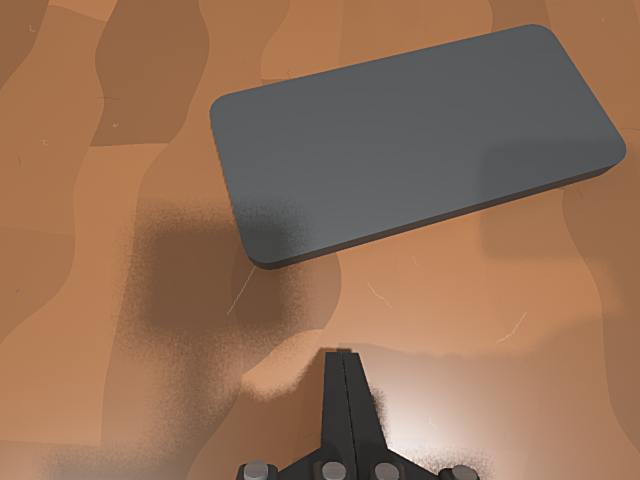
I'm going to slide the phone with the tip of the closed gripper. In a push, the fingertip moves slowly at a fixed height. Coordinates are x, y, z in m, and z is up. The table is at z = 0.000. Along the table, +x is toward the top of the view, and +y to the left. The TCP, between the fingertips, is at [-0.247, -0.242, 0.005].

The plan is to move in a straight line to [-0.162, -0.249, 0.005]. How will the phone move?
It slides, and turns clockwise by about 25° (seen from above).

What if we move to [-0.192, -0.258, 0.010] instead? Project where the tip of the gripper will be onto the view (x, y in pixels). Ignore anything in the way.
[383, 214]

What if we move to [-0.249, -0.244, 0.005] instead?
[346, 377]
